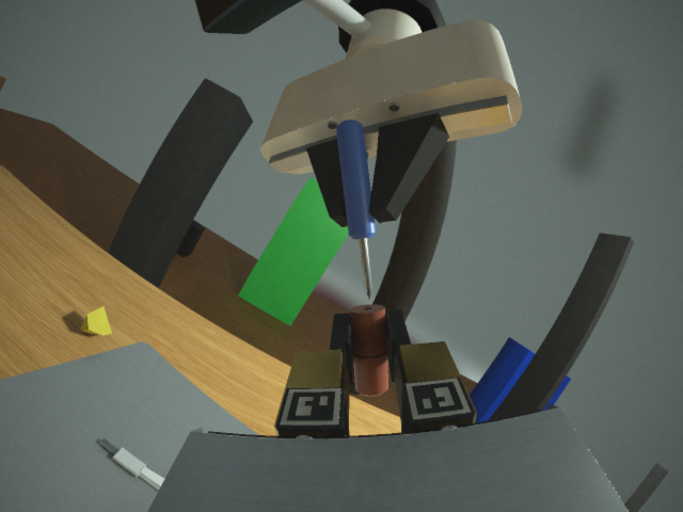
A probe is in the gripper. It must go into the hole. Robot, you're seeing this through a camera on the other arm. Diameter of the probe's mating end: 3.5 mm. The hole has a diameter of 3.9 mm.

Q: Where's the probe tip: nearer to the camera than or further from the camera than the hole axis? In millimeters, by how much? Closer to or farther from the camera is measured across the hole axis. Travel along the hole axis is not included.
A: nearer, 1.4 mm
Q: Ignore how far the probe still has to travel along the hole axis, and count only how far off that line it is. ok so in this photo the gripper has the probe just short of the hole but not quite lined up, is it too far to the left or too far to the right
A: too far to the right
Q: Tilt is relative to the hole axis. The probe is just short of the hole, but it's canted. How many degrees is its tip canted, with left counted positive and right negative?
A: -2°
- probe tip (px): (369,299)
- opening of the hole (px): (367,308)
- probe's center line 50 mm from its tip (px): (356,183)
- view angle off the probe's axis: 78°
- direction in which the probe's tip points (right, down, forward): [0.11, 0.99, 0.06]
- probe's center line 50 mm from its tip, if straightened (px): (360,182)
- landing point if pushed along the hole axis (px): (370,309)
